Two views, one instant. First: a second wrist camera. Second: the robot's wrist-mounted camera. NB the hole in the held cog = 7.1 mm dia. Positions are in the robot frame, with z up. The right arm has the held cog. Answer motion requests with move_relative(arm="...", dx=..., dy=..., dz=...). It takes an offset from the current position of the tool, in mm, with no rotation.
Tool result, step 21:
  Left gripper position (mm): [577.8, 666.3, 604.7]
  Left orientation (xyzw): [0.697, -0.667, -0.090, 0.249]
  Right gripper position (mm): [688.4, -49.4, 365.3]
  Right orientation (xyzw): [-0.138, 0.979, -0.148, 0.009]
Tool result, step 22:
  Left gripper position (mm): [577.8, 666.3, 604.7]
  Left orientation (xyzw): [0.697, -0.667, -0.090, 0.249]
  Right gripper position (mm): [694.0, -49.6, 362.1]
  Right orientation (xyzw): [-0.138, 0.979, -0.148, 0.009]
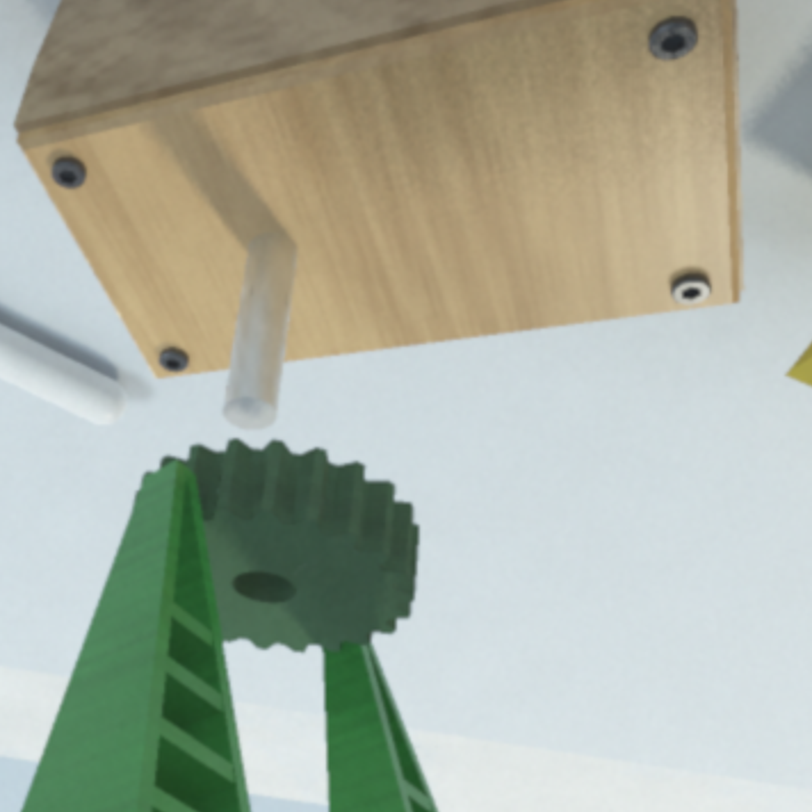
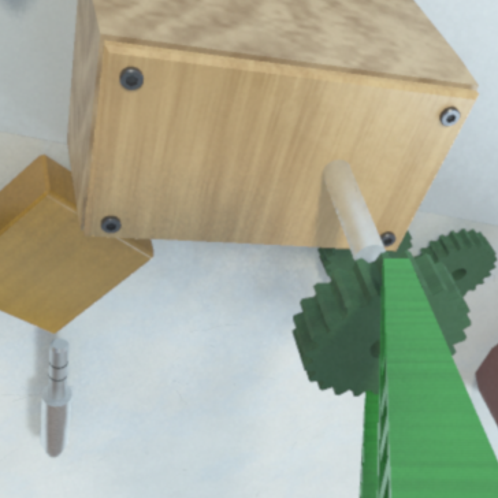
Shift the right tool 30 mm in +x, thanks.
move_relative(arm="right", dx=30.0, dy=0.0, dz=0.0)

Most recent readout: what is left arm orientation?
[0.697, -0.667, -0.090, 0.249]
